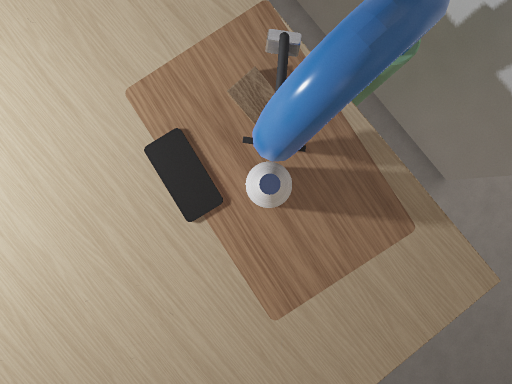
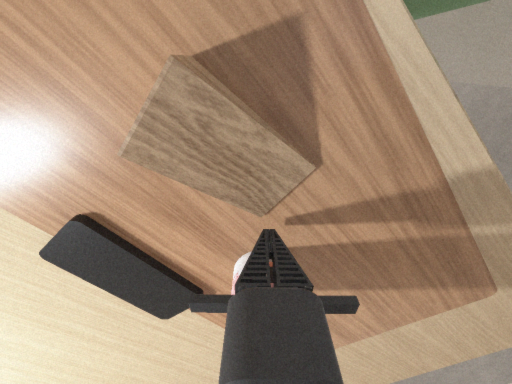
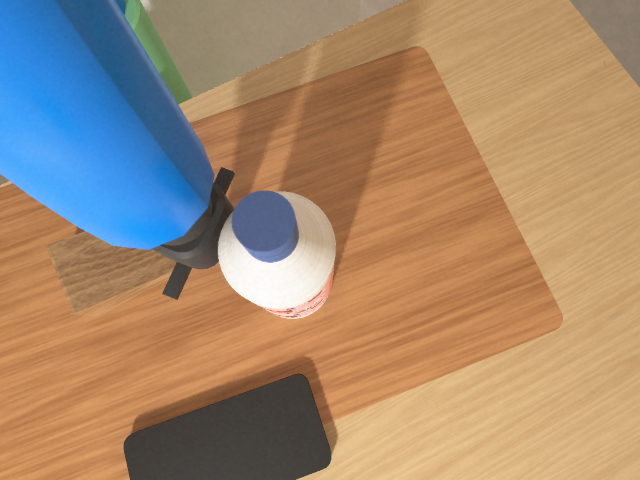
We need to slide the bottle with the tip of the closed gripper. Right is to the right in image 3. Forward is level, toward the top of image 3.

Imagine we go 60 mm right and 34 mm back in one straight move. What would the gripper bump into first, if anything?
The bottle
